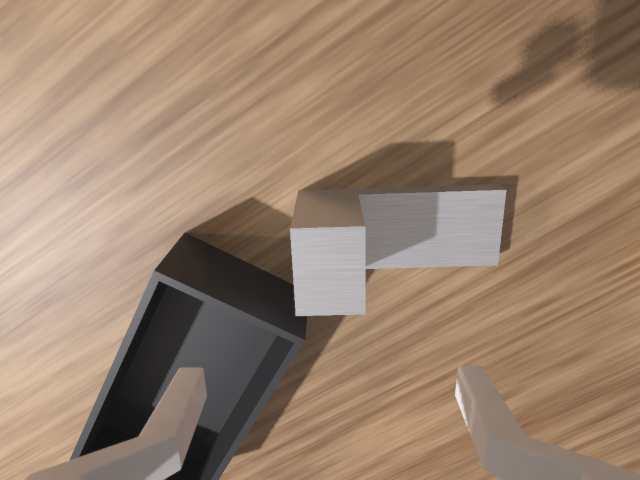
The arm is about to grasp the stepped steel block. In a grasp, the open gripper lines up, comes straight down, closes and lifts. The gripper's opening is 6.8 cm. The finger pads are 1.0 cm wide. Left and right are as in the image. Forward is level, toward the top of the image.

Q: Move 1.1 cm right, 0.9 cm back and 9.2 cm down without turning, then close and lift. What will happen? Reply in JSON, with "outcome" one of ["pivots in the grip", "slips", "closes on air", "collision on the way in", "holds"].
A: {"outcome": "holds"}

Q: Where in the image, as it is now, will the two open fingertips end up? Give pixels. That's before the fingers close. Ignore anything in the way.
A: [278, 268] and [425, 266]

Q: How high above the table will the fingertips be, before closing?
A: 5.1 cm

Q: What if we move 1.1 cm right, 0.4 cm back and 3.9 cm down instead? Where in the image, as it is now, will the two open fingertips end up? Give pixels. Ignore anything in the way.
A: [263, 319] and [457, 318]

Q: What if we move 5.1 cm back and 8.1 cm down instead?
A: [256, 358] and [400, 358]

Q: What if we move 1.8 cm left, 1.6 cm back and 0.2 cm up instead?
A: [145, 433] and [386, 432]

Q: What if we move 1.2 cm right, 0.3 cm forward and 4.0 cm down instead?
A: [266, 301] and [461, 299]
